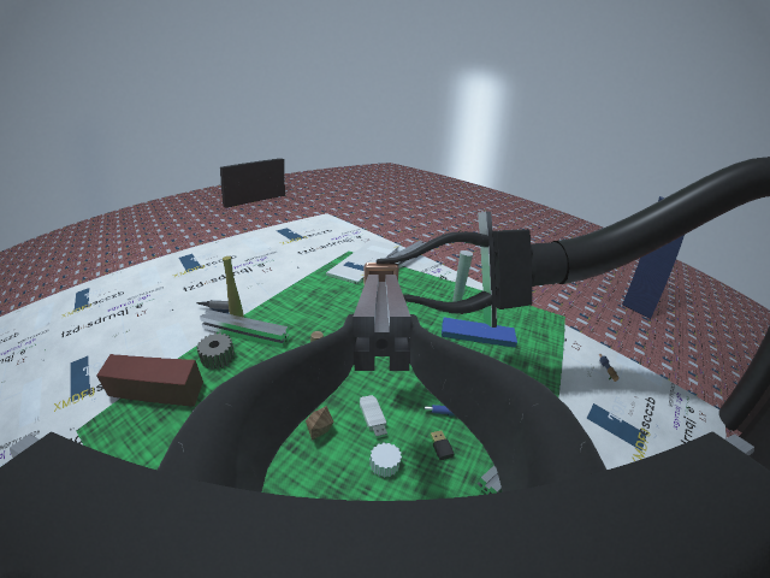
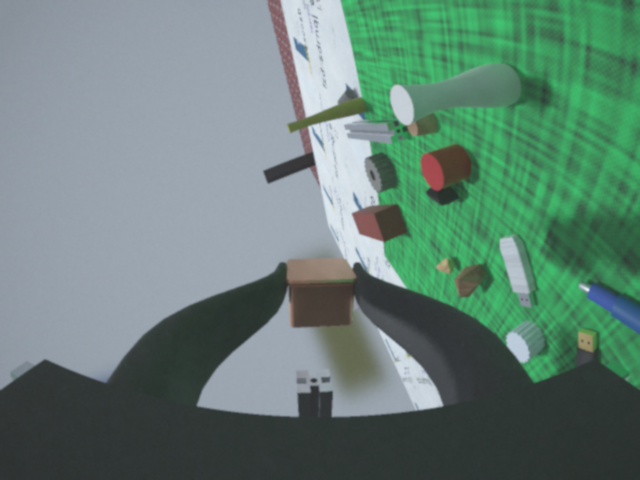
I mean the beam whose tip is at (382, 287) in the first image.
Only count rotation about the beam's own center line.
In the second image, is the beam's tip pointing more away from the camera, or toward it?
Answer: Toward
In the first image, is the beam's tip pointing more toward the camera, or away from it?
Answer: Away
